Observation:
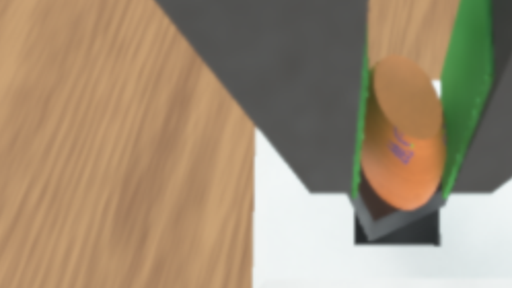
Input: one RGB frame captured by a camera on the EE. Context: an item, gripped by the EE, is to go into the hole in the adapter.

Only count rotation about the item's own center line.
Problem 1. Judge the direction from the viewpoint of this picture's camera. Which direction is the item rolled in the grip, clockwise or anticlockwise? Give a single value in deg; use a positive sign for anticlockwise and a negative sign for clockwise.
26
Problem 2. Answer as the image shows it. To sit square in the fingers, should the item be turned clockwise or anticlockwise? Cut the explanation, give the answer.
clockwise
